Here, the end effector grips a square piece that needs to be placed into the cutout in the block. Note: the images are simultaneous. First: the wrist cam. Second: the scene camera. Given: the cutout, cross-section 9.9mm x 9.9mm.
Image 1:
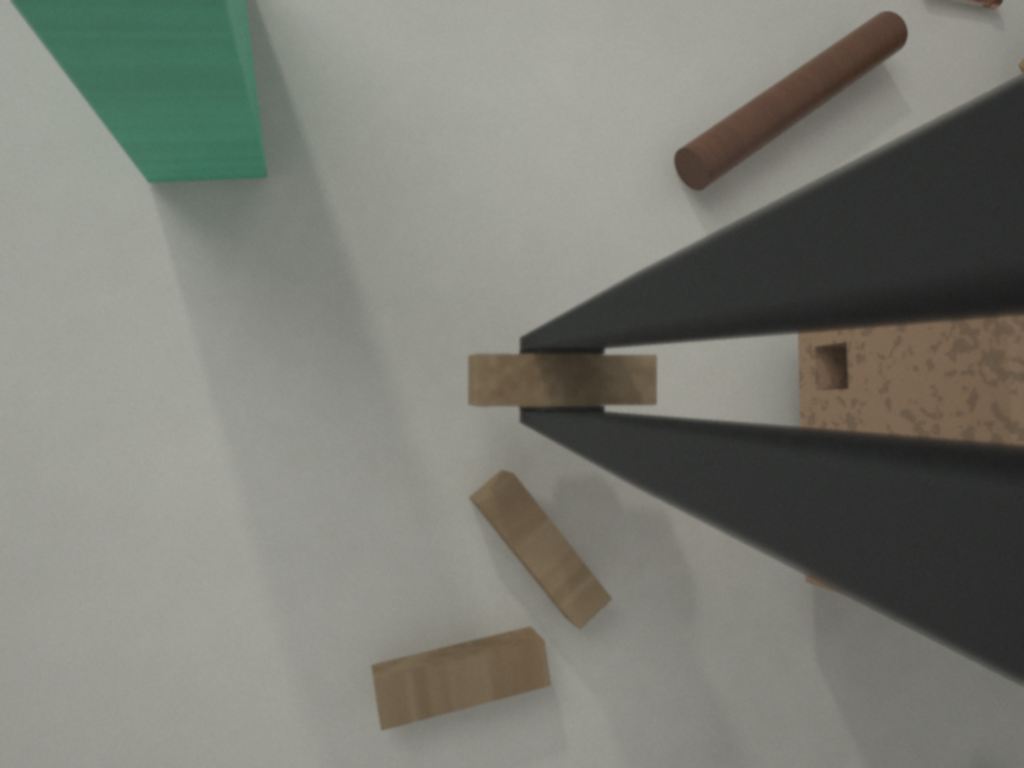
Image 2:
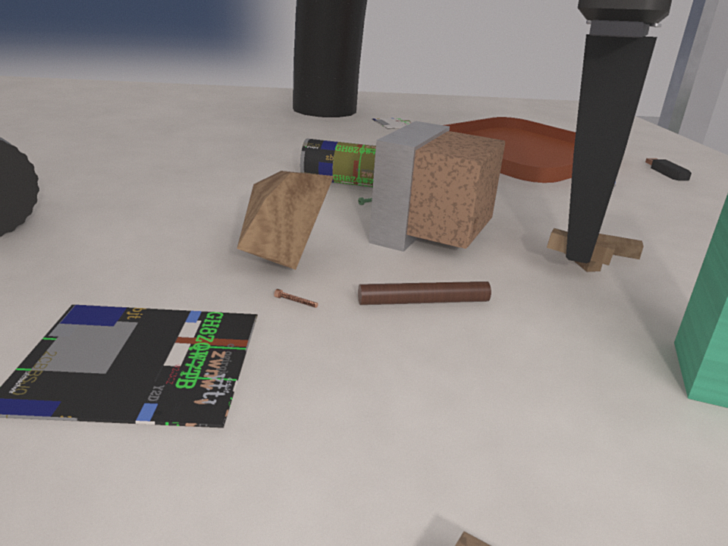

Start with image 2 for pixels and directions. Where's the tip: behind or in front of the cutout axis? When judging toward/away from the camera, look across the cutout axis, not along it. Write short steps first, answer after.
Image 2: tip at (550, 237), cutout at (475, 225)
Image 1: tip at (647, 379), cutout at (831, 367)
Let g be the gap along the axis, d the offset away from image 2's camera, and s the offset downward in image 2
s ≈ -2.4 mm
In image 2 it looks 43.7 mm out along the axis: 0.98 g + 0.2 d = 43.7
In image 1 it looks 2.7 mm across the axis (down is positive): 0.95 d - 0.3 s = 2.7
Solving: g = 44.2 mm, d = 2.1 mm
Answer: Behind
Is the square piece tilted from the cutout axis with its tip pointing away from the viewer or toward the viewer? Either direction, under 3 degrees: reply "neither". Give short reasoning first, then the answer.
If it were straight, the square piece would be seen about 85° from end-on
It's seen about 86° from end-on
Its rear end leans 86 - 85 = 1° away from the viewer, so its tip points toward the viewer
Answer: neither
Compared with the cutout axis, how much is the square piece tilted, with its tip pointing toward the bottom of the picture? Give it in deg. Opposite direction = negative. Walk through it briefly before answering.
Tip at (550, 237)
30 mm back along its center line: (602, 252)
If it were straight, that would be at (603, 249)
The difference has a component of 3.0 px toward the bottom of the picture
At about 1.78 px/mm, that's 3.0 / 1.78 = 1.7 mm
Its rear end leans asin(1.7 / 30) = 3° that way, so its tip points toward the top of the picture
Answer: -3
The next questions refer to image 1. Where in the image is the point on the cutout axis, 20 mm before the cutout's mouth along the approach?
(750, 366)
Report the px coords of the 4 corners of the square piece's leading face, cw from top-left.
(638, 356), (657, 354), (657, 405), (638, 403)
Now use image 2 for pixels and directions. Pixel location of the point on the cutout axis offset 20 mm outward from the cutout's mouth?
(507, 232)
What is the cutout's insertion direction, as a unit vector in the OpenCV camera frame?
[-0.90, -0.25, 0.36]
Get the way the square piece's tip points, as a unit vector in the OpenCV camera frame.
[-0.89, -0.30, 0.33]
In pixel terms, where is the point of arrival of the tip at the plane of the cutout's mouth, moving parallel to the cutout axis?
(476, 221)
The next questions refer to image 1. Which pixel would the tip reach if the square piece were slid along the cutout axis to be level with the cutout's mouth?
(836, 379)
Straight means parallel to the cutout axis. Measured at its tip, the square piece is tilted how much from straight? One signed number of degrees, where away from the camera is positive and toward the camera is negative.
-3°
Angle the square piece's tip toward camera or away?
away
